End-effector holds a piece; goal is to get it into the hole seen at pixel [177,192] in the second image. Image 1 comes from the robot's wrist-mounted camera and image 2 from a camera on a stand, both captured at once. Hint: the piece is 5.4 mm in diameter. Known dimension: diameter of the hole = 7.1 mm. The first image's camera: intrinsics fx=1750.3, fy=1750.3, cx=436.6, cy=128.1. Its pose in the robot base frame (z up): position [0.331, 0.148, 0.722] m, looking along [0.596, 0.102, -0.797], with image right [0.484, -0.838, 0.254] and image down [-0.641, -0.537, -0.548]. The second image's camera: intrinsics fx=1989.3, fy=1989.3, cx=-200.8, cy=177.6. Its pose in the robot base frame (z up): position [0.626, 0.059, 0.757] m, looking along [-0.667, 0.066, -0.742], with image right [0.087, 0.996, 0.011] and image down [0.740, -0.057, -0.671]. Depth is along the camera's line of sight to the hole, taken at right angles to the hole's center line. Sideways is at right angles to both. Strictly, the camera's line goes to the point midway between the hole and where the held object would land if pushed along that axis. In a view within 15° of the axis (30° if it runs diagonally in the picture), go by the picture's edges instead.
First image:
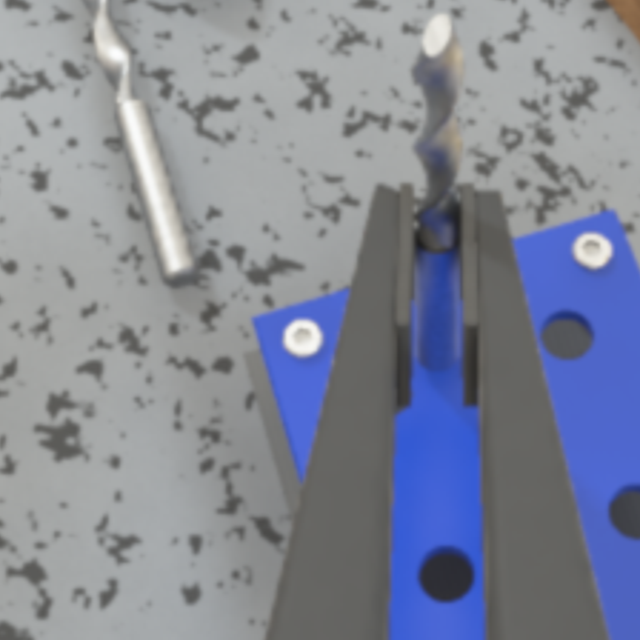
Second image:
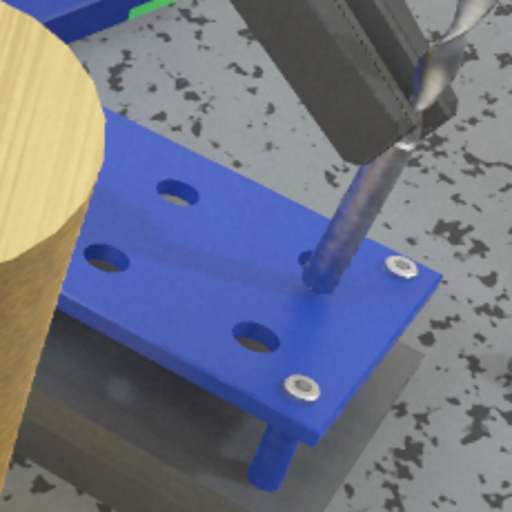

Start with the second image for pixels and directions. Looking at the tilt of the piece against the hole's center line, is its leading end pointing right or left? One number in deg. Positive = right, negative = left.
-5

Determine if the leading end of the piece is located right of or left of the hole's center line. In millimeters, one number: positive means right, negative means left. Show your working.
Leading end at [317, 283], hole at [177, 192]
Gap along the axis ≈ 1.6 mm
Pushed straight in, it lands at [313, 292]
Its miss has a component of 162.2 px right
Scale that way ≈ 6.66 px/mm
Offset = 162.2 / 6.66 = 24.4 mm
Final answer: 24.4

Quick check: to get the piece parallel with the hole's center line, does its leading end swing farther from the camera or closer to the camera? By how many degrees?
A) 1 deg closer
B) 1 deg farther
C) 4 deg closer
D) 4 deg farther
C

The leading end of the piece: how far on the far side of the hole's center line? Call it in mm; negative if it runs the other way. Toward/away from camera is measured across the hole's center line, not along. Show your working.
The second image: leading end at [317, 283], hole at [177, 192]
The first image: leading end at [437, 355], hole at [446, 573]
Let g be the gap along the axis, d the offset away from the second image's camera, and s the offset to the right in the second image
s ≈ 24.3 mm
In the second image it looks -6.3 mm out along the axis: 0.85 g + 0.53 d - 0.02 s = -6.3
In the first image it looks -1.1 mm across the axis (right is positive): -0.86 d - 0.52 s = -1.1
Solving: g = 1.5 mm, d = -13.4 mm
Final answer: -13.4
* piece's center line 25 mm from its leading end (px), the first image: [437, 252]
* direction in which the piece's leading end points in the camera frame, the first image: [0.00, 0.58, 0.81]
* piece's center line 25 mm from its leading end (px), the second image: [386, 158]
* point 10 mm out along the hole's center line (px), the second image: [195, 140]
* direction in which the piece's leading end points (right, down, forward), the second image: [-0.23, 0.74, 0.63]
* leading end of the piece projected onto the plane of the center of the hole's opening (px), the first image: [437, 359]
